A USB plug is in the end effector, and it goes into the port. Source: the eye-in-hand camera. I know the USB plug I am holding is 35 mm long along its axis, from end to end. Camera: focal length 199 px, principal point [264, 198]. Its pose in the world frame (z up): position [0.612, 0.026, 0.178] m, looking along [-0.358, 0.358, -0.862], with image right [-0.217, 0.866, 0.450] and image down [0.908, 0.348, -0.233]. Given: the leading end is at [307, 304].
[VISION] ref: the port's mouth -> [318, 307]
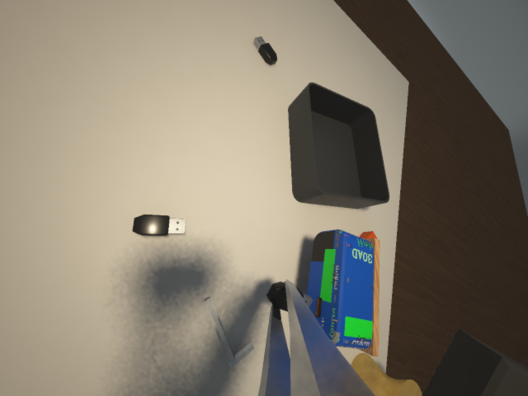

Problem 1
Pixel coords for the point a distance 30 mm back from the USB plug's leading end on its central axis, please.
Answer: [277, 293]
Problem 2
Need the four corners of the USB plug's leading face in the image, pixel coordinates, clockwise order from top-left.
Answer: [310, 296], [313, 299], [305, 314], [302, 309]
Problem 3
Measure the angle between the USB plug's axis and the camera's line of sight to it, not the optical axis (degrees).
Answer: 46.0°
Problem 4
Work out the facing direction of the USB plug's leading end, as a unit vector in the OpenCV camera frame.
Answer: [0.80, 0.46, 0.38]
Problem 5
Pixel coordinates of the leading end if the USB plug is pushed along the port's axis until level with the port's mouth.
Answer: [316, 306]
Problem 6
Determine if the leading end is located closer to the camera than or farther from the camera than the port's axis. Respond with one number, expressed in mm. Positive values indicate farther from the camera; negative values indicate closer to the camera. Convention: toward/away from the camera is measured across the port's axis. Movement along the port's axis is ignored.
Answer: 2
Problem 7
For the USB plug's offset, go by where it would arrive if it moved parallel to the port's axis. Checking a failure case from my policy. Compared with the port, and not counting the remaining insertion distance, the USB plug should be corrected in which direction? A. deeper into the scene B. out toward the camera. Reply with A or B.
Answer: B
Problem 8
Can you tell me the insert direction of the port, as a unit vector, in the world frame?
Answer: [0.00, 1.00, 0.00]
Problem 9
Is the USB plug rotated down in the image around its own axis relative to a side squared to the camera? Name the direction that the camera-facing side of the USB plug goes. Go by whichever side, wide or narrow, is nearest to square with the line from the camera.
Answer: Yes
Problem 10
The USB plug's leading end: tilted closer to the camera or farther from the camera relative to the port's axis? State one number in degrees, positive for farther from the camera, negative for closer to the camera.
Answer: 4.8
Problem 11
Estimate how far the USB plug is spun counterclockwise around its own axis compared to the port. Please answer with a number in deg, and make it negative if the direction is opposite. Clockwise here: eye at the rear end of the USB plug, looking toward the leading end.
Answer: -24.8
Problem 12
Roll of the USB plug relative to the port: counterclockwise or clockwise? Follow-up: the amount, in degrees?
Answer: Clockwise, 24.8°
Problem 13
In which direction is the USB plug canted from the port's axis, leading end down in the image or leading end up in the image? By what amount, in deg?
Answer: Down, 6.0°
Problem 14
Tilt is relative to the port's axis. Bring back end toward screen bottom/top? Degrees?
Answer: Toward screen bottom, 6.0°
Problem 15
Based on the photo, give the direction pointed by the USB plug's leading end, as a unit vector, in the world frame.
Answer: [0.11, 0.99, -0.07]
